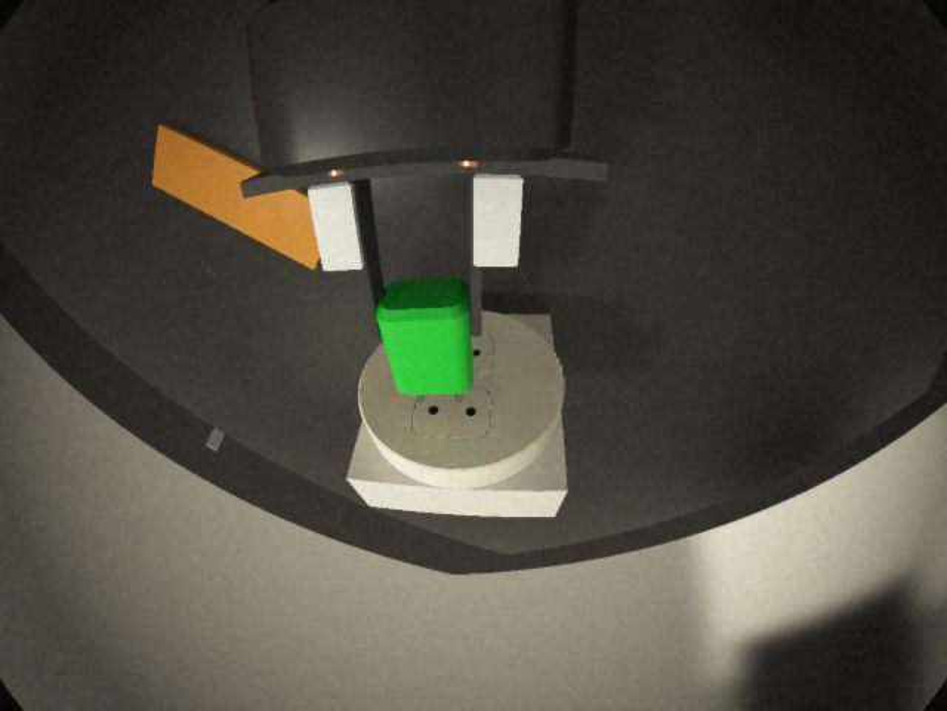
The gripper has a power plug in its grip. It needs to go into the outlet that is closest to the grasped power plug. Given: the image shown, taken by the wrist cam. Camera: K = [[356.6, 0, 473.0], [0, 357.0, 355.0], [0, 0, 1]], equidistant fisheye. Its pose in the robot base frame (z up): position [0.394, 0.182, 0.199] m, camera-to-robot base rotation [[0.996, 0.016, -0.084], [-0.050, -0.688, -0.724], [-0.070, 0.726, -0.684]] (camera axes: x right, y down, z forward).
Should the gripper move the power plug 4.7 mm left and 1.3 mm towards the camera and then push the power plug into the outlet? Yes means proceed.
No. That move goes the wrong way. Turn the power plug 4.2° clockwise, as seen from its rear end. Shift the power plug 4.7 mm right and 1.3 mm towards the camera. Then guide it straight in.
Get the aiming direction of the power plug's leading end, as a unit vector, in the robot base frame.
[-0.01, -1.00, 0.03]
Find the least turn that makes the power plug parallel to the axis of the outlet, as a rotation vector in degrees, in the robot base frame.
[2, 0, 1]
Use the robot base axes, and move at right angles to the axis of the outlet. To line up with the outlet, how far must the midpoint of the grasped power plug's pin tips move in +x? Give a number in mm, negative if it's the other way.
4.8
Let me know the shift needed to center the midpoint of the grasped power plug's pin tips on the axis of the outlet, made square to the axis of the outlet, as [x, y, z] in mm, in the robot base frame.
[4.8, 0.0, 0.0]
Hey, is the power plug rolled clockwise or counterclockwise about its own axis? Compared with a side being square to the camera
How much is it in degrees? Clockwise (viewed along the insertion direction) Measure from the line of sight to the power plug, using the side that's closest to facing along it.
11.2° clockwise
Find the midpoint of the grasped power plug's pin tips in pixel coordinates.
(440, 400)
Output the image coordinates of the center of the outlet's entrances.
(451, 410)
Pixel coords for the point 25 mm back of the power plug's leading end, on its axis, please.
(434, 364)
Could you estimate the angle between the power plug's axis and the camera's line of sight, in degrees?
38.5
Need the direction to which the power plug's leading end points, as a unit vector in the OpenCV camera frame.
[0.04, 0.71, 0.71]
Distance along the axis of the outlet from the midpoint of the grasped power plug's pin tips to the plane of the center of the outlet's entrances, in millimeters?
8.7 mm
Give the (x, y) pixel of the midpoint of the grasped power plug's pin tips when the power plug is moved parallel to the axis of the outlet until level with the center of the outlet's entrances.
(442, 410)
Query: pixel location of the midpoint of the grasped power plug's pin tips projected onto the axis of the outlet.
(450, 400)
